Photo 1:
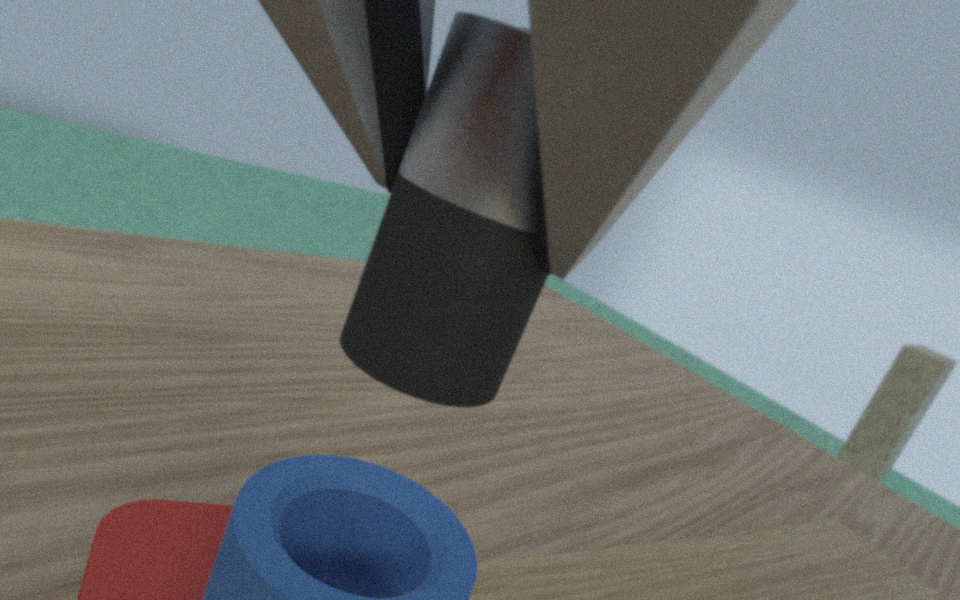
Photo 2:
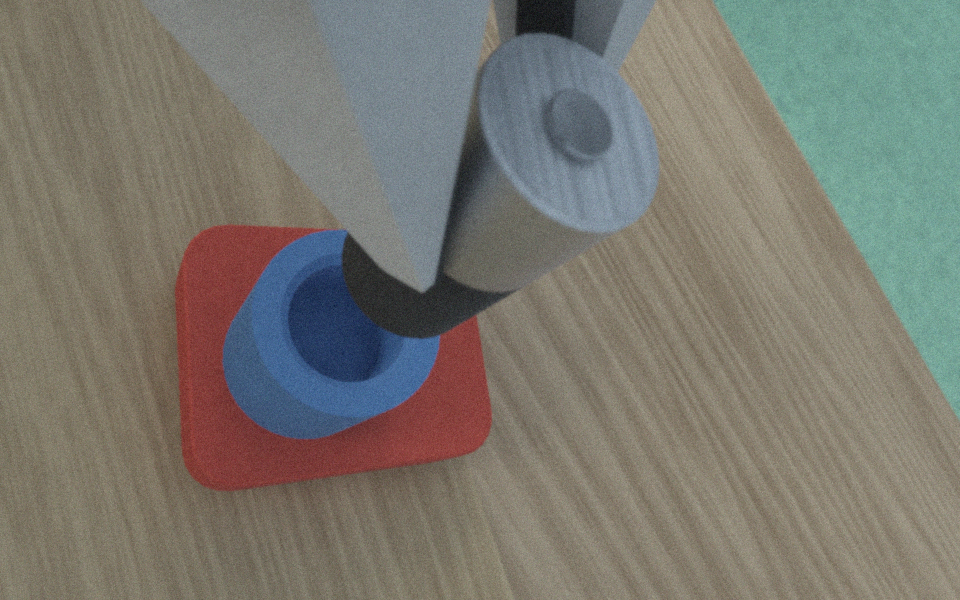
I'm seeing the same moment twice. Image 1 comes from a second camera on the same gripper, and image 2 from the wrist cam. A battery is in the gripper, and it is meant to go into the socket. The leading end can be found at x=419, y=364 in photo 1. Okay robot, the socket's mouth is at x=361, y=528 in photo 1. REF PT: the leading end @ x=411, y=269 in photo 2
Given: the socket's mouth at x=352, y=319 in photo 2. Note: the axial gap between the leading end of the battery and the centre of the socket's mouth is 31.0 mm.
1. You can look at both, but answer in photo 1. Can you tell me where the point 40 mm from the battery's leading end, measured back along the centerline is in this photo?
x=516, y=118
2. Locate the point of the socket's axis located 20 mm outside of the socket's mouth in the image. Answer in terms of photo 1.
x=401, y=427
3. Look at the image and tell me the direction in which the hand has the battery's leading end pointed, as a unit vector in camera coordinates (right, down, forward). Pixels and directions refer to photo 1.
[-0.37, 0.90, 0.25]
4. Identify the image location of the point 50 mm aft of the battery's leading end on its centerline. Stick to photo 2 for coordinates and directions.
x=576, y=128
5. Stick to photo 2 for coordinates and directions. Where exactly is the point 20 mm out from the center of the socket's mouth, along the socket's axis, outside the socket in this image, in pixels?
x=385, y=291
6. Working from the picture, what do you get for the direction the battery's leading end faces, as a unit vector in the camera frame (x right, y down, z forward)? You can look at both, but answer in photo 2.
[-0.47, 0.29, 0.83]
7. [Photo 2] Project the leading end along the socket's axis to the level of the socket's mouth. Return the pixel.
x=356, y=316
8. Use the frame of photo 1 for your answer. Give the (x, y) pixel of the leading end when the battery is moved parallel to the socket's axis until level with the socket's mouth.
x=355, y=524
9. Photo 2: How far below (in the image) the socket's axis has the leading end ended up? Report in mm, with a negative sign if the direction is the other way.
-0.9
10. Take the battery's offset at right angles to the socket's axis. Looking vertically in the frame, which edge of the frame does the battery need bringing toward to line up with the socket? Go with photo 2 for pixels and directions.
The bottom edge
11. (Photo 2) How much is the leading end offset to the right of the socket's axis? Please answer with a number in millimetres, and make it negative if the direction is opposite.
0.8
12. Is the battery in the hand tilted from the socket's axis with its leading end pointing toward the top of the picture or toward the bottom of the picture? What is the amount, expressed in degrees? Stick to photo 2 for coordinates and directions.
0°
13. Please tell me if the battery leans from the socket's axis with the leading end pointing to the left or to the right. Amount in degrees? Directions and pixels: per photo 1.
0°
